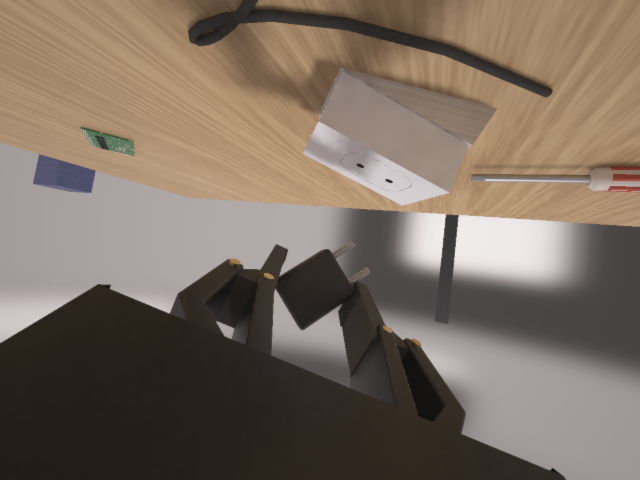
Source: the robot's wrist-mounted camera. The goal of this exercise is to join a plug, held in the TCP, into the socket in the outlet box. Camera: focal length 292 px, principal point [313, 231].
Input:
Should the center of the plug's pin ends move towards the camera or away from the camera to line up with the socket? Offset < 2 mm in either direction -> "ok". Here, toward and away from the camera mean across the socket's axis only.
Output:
Towards

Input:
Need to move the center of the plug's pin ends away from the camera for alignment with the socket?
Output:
No

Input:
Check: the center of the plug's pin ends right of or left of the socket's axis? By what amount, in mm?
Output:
Right, 11.8 mm

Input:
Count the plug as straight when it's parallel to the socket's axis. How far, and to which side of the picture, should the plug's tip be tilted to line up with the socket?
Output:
31.9° to the left

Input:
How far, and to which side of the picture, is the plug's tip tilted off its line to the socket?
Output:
31.9° to the right

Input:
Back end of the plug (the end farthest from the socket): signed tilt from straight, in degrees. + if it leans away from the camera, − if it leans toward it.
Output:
-14.4°

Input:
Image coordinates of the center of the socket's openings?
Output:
[374, 173]

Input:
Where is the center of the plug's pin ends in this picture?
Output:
[360, 256]

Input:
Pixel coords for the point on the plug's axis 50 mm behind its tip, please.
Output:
[291, 301]

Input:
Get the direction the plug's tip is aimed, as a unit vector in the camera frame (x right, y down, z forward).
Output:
[0.84, -0.50, 0.23]

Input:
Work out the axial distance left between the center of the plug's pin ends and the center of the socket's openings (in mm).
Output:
44.2 mm

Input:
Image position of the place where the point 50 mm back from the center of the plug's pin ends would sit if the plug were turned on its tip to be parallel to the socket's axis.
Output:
[327, 332]

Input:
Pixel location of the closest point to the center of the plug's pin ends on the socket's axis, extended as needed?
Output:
[343, 244]

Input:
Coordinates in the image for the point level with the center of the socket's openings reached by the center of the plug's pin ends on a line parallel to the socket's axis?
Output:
[387, 193]
